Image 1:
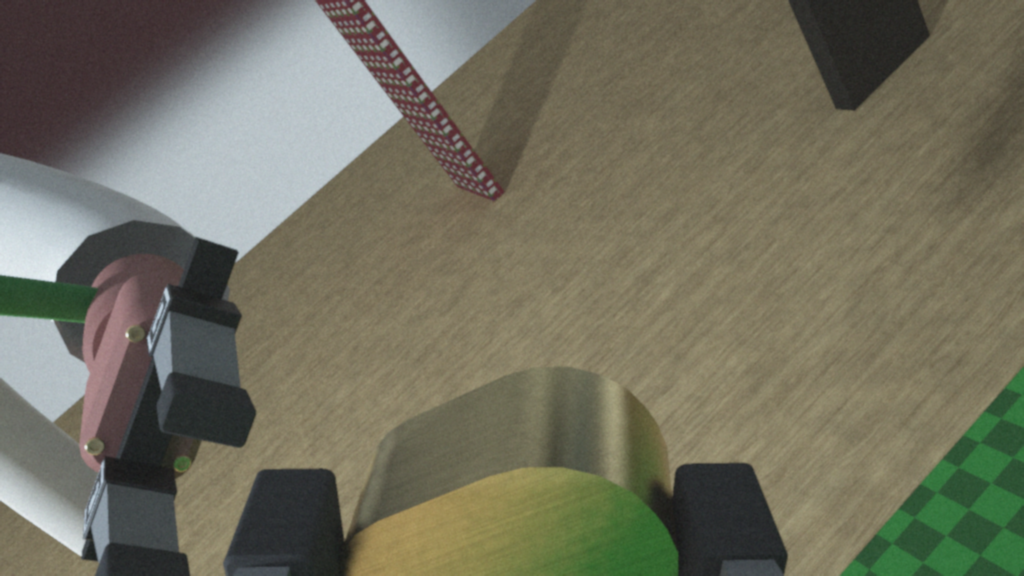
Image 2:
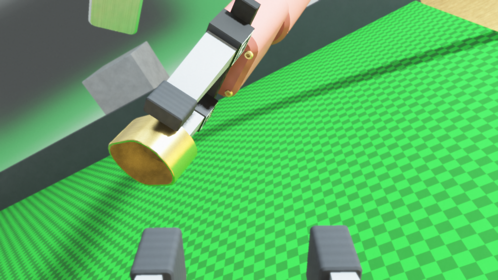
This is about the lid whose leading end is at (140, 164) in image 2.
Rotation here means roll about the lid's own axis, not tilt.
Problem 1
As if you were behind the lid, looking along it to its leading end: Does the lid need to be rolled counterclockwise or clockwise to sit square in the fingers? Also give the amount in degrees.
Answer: clockwise, 32°
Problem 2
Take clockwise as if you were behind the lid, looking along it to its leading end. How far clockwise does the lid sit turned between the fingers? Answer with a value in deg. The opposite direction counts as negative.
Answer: -32
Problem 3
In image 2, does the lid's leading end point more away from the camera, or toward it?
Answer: toward
